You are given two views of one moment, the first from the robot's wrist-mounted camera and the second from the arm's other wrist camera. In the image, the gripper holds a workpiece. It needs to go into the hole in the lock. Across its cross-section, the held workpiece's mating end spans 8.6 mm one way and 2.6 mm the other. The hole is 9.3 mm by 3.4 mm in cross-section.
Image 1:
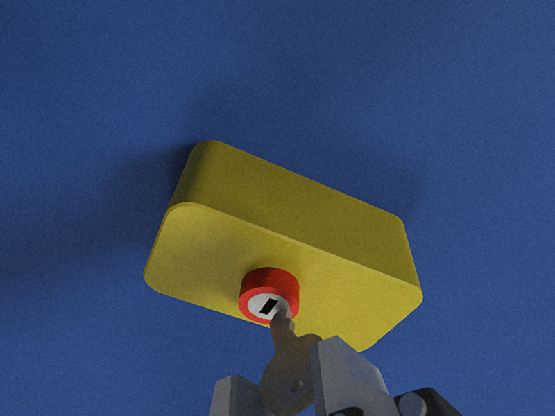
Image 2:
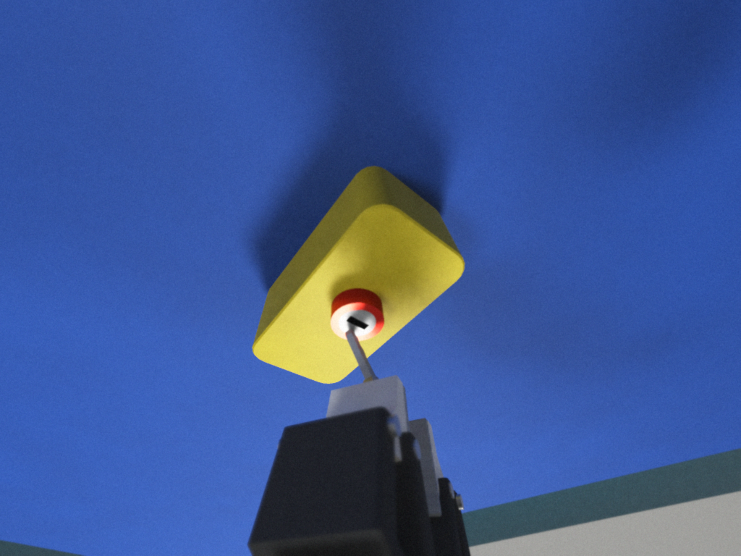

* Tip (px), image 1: (280, 314)
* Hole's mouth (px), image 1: (268, 306)
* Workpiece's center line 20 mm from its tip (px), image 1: (289, 347)
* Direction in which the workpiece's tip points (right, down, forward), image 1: [-0.13, -0.25, 0.96]
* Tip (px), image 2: (349, 331)
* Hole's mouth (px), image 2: (357, 322)
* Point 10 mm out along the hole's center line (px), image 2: (358, 342)
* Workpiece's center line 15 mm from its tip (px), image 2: (364, 364)
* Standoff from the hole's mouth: 1.0 mm
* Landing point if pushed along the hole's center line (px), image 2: (349, 329)
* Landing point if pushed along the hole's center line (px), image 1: (280, 311)
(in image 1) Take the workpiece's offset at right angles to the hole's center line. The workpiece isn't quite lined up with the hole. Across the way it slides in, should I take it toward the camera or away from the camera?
toward
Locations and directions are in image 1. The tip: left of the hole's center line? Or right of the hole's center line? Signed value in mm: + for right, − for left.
4.2
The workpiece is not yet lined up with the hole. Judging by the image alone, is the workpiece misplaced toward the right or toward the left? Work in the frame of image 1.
Toward the right
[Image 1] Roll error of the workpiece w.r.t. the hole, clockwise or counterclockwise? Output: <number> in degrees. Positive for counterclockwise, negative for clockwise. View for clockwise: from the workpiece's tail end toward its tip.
-29
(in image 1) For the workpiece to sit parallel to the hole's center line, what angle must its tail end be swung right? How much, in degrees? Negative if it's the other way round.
-9
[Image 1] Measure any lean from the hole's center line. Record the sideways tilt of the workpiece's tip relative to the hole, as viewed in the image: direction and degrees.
Left, 9°
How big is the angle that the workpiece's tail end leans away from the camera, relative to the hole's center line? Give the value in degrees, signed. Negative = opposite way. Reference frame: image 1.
-26
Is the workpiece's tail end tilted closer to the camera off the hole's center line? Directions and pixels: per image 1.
Yes
